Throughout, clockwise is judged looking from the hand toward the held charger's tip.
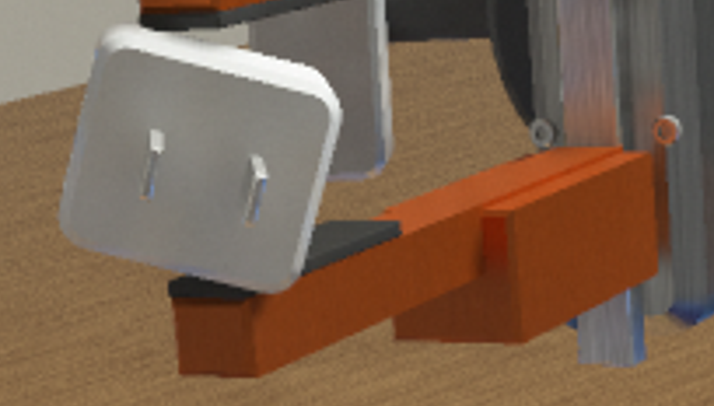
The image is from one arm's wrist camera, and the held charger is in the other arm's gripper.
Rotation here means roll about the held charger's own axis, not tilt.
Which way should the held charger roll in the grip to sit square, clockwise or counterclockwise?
clockwise
